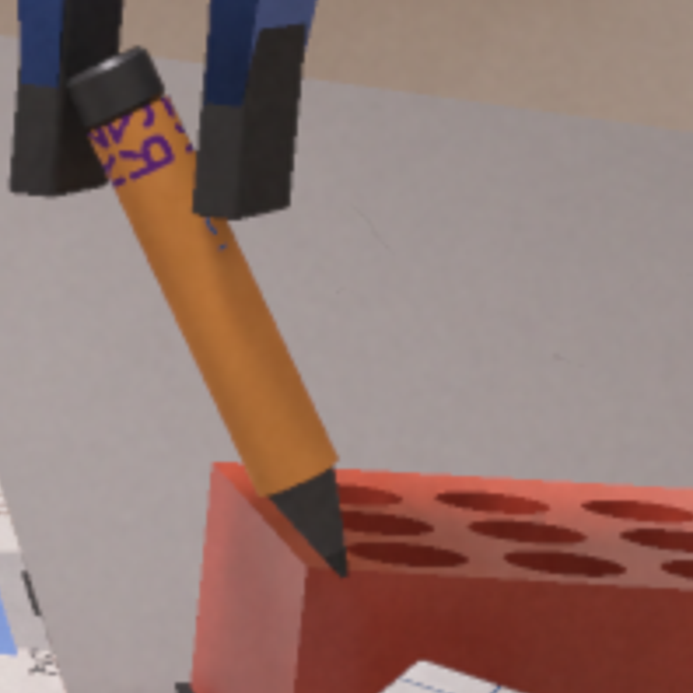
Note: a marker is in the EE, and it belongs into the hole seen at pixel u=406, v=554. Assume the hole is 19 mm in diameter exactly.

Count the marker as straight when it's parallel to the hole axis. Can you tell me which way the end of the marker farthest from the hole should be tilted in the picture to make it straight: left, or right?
Right

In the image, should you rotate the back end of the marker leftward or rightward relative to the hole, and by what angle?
Rightward, 30°

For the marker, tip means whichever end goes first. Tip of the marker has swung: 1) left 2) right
2

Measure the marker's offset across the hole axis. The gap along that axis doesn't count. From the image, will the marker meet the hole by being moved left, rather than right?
No

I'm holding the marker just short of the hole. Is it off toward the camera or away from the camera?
It's off toward the camera.

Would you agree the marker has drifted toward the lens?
Yes
